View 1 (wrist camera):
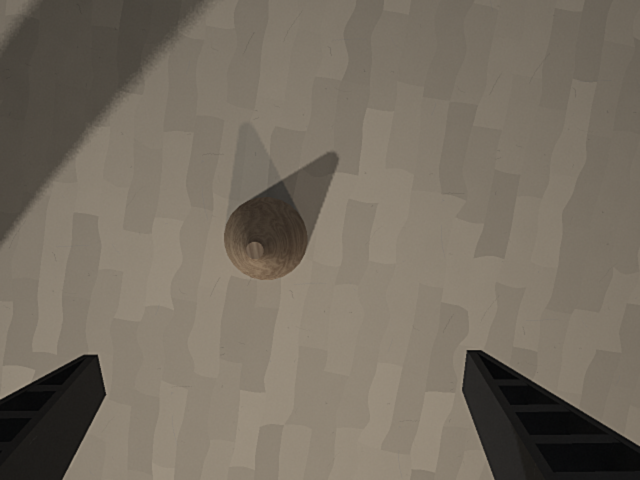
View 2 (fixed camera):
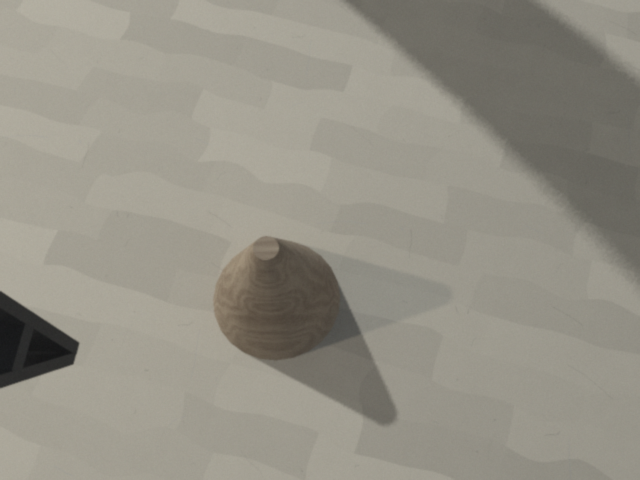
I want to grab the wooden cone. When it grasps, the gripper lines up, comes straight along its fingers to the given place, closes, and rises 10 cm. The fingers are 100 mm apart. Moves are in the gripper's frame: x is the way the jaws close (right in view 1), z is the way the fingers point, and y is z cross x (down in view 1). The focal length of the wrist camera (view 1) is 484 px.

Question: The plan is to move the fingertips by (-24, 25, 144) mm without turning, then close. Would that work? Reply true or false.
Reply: true

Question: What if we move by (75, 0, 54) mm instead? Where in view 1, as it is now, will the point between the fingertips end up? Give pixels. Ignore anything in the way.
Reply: (488, 282)

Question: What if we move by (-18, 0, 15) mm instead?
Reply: (228, 342)

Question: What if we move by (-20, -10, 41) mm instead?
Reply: (230, 276)

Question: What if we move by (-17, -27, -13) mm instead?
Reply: (203, 312)
